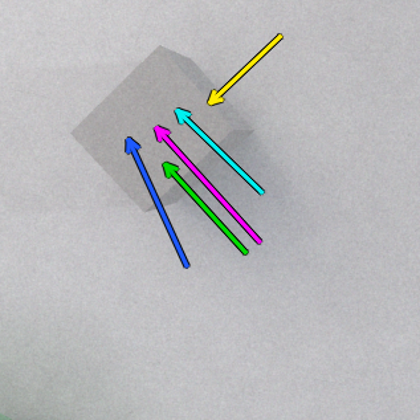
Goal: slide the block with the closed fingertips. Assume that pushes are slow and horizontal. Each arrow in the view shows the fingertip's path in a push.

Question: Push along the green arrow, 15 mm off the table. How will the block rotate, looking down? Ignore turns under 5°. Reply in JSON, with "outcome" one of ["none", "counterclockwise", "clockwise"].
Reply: {"outcome": "clockwise"}
